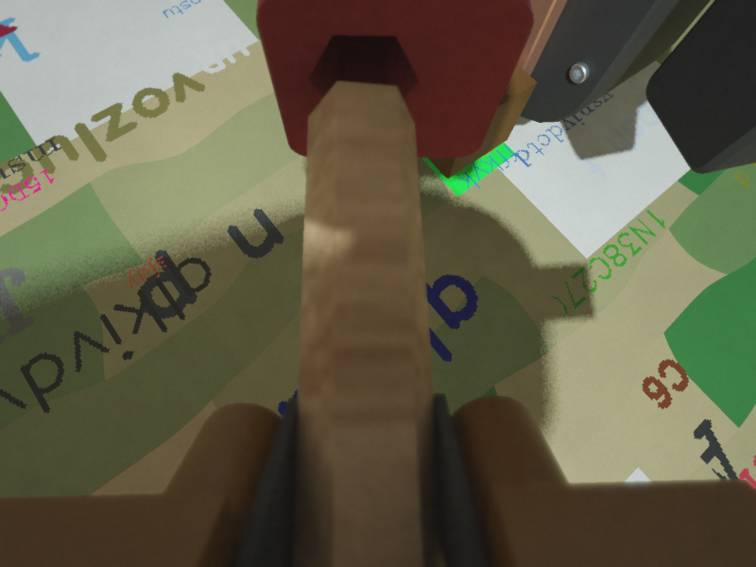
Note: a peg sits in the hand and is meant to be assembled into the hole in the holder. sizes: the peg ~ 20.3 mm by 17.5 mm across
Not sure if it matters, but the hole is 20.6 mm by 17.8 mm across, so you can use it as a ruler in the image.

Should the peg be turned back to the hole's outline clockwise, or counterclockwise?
counterclockwise
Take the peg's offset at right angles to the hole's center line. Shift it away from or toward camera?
Toward
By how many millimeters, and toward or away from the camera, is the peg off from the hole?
4.2 mm away from the camera.
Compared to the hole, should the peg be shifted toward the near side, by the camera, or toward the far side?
Toward the near side, 4.2 mm.
